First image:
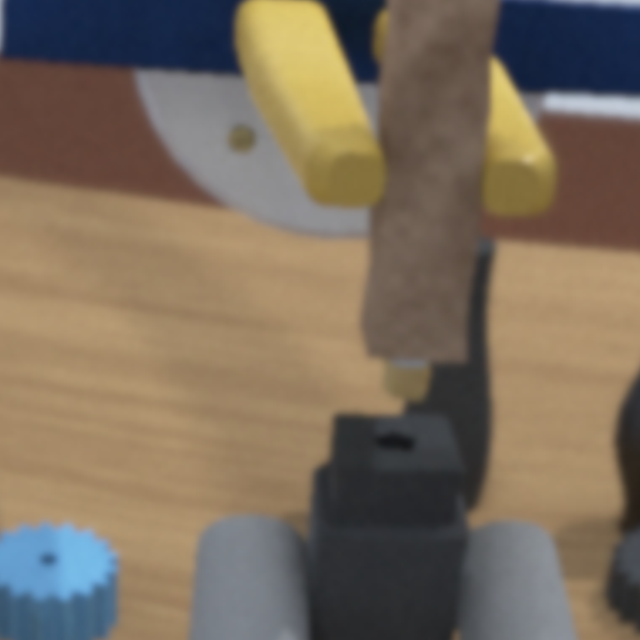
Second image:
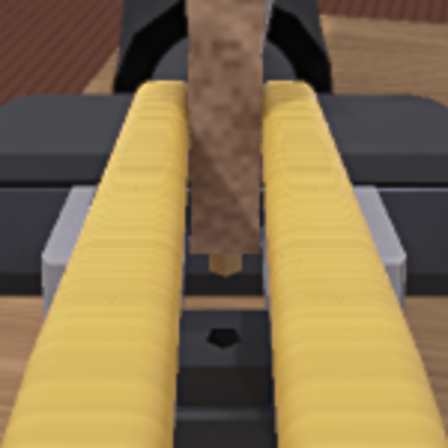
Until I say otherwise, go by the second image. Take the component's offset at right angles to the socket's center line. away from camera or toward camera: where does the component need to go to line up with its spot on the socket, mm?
toward camera, 4 mm

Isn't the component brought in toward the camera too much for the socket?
No
